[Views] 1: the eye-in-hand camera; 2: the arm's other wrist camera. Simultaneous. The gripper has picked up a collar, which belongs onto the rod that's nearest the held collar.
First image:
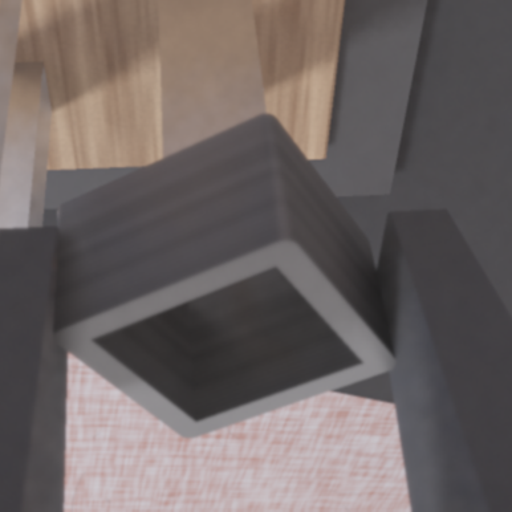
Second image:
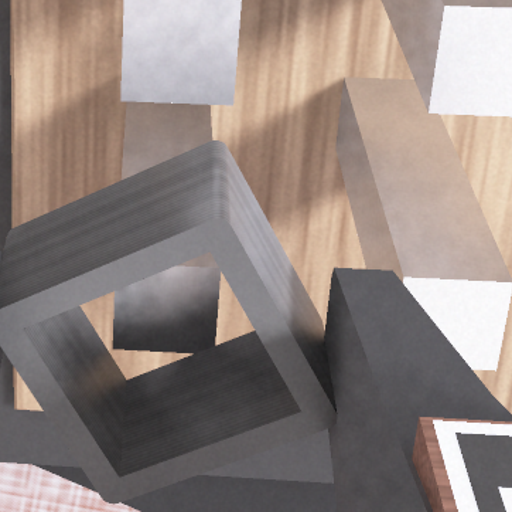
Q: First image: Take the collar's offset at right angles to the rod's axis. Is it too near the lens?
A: No
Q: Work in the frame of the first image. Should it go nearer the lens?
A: Yes
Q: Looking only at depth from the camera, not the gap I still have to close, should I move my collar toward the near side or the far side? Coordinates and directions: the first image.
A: Toward the near side.
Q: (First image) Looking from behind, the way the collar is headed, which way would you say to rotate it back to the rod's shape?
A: Clockwise.
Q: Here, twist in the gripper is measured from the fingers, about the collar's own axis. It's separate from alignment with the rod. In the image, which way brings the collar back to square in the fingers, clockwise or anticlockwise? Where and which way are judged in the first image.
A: clockwise
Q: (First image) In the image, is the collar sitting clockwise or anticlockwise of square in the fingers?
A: anticlockwise
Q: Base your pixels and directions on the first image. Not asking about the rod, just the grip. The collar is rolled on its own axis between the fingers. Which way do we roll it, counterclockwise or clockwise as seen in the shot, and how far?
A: Clockwise, 29.6°
